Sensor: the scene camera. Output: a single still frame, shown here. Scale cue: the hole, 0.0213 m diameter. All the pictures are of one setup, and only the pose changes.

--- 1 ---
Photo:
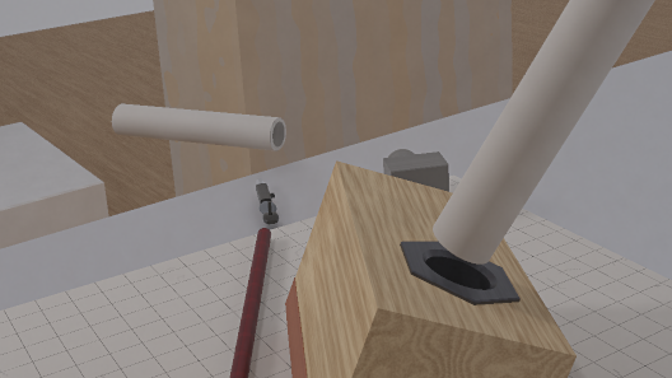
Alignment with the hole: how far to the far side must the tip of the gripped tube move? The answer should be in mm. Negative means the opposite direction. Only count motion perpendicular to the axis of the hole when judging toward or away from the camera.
1
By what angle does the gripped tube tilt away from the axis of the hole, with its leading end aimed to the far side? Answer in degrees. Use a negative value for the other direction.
6
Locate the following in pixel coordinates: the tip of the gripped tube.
(461, 242)
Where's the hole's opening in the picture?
(460, 268)

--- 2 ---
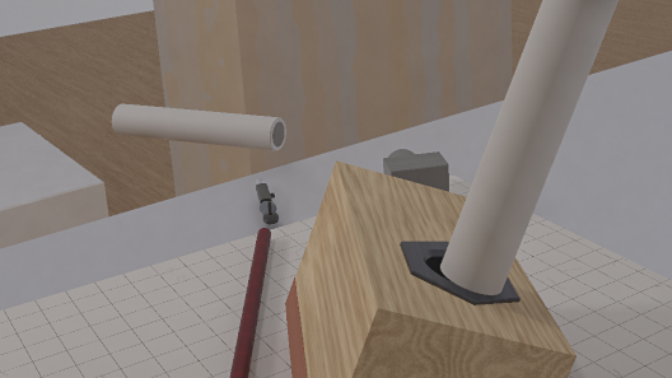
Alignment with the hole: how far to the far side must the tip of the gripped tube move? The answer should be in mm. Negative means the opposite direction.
4
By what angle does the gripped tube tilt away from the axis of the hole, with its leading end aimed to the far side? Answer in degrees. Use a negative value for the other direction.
0
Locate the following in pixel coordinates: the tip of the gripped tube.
(471, 277)
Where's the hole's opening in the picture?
(460, 268)

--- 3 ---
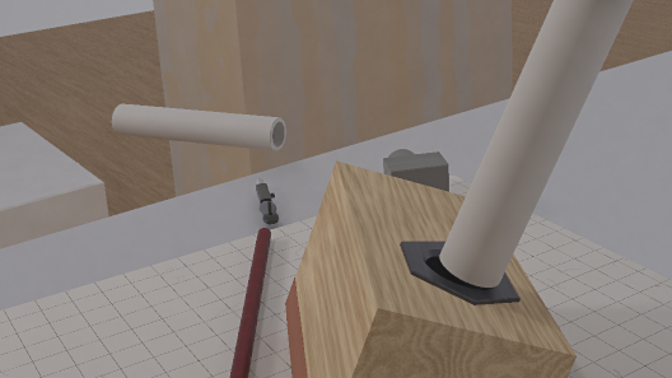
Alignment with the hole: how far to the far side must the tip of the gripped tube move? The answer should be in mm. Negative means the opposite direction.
3
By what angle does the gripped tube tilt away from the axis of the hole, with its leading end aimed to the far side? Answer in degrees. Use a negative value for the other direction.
4
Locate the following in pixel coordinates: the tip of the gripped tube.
(470, 268)
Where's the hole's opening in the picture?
(460, 268)

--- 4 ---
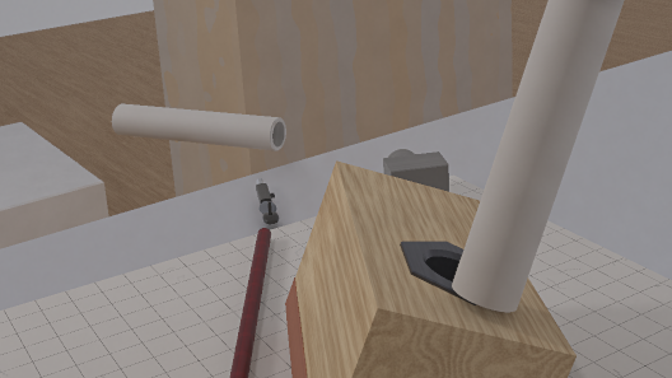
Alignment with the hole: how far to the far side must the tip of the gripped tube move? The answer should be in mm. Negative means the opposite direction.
16
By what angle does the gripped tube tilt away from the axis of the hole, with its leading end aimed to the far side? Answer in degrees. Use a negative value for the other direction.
-5
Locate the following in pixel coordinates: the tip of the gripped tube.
(484, 296)
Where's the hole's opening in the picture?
(460, 268)

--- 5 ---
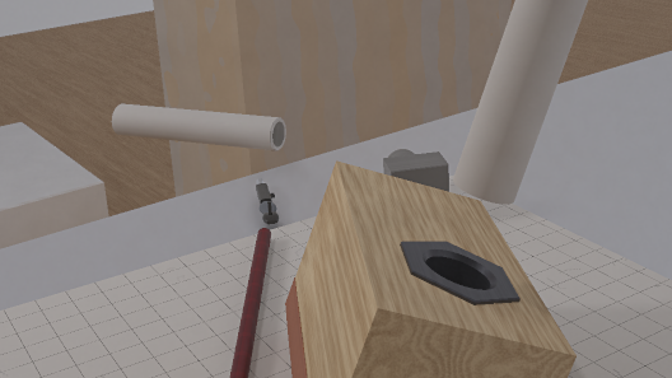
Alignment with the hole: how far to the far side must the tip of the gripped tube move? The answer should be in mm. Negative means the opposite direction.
-4
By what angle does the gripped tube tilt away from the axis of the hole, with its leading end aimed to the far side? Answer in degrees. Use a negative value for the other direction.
1
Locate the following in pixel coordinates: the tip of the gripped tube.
(483, 189)
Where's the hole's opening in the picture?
(460, 268)

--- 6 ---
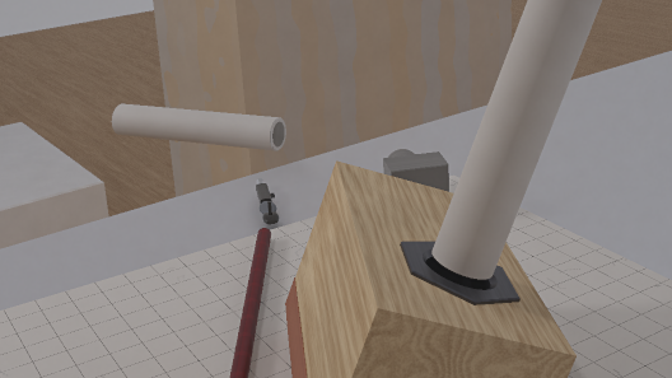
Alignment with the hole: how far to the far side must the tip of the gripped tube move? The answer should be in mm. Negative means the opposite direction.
0
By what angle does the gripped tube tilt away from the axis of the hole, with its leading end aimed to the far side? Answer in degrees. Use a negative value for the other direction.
0
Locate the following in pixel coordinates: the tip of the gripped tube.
(462, 262)
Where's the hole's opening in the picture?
(460, 268)

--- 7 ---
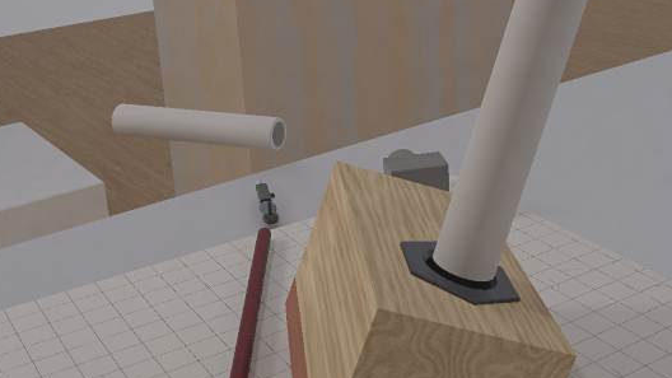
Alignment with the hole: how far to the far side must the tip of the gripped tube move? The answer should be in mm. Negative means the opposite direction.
-2
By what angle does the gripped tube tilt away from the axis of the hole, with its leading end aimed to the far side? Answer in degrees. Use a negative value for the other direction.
0
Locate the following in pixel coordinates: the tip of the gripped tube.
(463, 265)
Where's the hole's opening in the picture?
(460, 268)

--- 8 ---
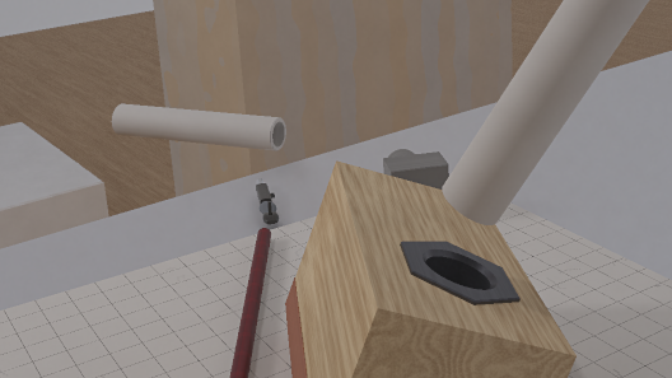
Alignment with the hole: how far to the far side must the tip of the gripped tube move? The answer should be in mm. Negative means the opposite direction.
-3
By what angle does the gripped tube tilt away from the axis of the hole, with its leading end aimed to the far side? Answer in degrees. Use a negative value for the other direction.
7
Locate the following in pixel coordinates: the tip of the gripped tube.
(470, 203)
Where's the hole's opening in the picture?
(460, 268)
